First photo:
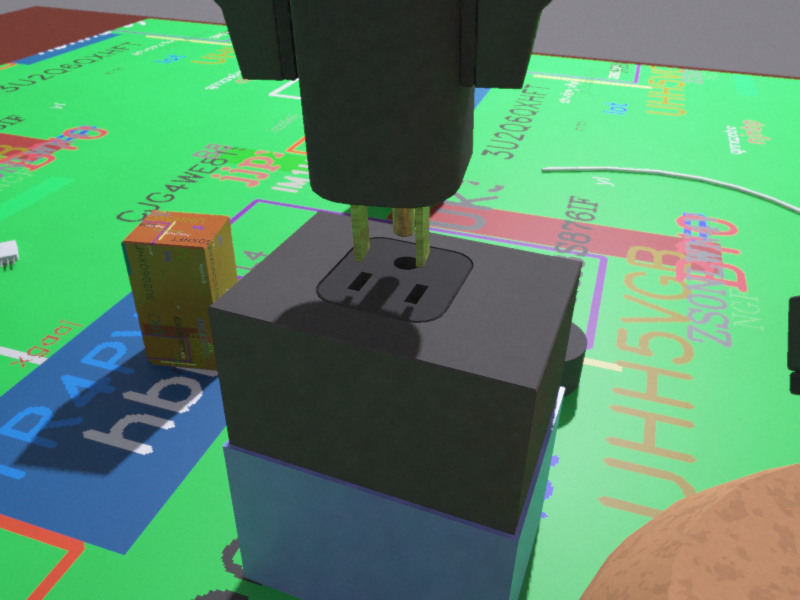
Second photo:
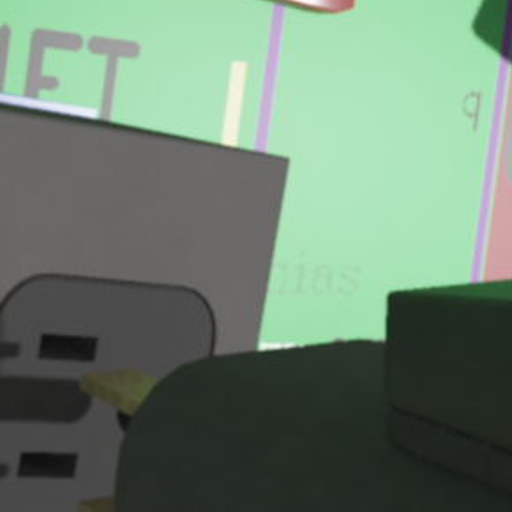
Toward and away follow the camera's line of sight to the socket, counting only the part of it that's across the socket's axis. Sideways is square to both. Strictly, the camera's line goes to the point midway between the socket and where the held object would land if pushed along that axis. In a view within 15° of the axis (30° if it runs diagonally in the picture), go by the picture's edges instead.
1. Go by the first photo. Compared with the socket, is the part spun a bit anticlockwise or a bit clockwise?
anticlockwise
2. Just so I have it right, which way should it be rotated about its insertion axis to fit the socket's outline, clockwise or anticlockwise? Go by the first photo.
Clockwise
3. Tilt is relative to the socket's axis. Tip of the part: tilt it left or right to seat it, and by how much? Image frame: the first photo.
Left by 3°
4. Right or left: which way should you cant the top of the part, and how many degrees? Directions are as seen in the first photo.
Right, 3 degrees
